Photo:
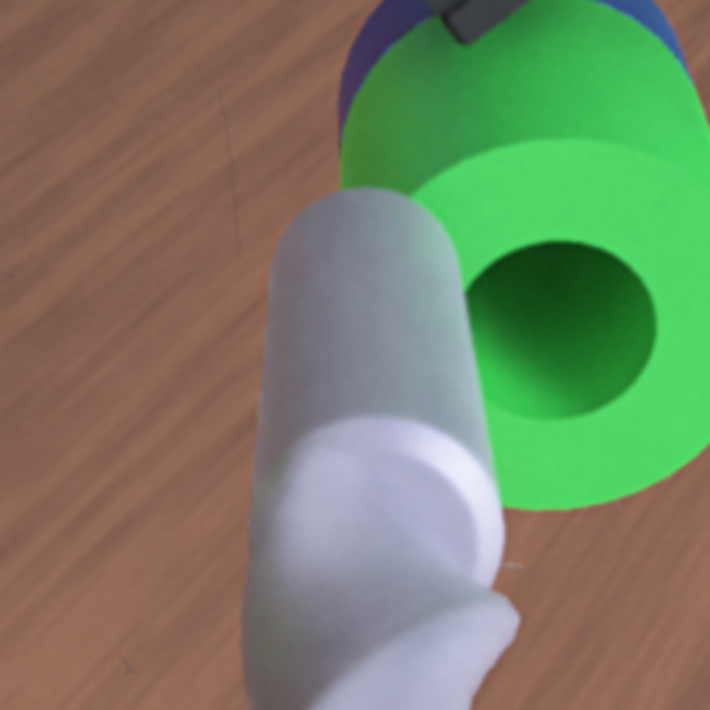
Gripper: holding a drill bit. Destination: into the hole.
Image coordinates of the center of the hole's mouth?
[554, 332]
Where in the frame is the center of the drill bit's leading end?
[364, 274]
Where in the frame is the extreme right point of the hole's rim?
[657, 319]
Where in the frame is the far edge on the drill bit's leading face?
[374, 345]
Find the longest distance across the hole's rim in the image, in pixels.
206 px
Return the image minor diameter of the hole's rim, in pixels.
179 px
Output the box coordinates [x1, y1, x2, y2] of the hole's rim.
[452, 240, 657, 420]
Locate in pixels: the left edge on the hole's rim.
[452, 344]
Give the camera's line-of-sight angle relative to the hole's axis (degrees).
29.0 degrees
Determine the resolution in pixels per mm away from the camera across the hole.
15.9
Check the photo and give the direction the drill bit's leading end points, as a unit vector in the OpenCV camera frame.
[0.00, -0.33, 0.94]
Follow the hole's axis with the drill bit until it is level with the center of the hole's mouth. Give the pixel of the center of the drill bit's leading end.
[363, 255]
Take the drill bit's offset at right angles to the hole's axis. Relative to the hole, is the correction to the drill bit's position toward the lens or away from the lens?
Away from the lens
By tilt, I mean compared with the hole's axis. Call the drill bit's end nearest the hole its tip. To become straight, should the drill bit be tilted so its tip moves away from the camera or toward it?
It should be tilted so its tip moves toward the camera.
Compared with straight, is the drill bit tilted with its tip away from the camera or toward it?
It's tilted with its tip away from the camera.
